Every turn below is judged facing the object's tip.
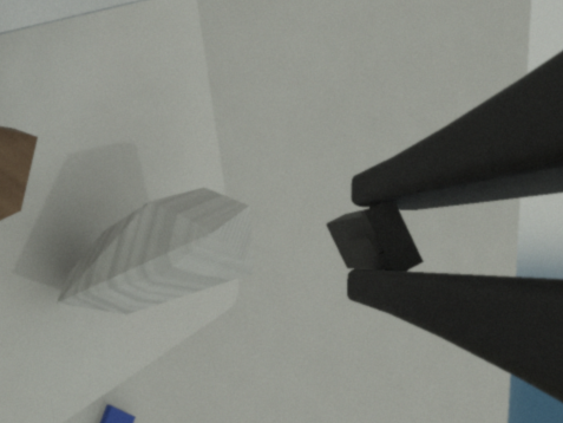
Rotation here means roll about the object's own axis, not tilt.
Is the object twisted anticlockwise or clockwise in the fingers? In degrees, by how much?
Clockwise, 29.1 degrees

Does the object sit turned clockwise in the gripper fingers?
Yes
